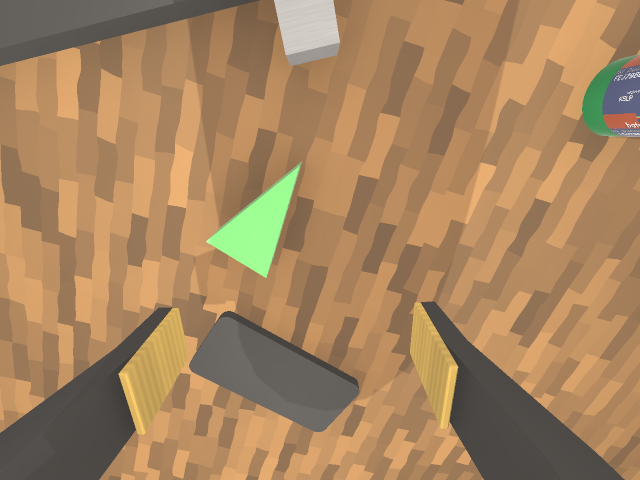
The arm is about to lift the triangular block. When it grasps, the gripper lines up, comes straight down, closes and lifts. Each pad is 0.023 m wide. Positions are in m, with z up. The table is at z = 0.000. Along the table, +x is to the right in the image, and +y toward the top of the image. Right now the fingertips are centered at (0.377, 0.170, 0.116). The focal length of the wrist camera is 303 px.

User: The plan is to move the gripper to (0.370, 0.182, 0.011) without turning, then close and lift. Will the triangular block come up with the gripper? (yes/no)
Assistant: no
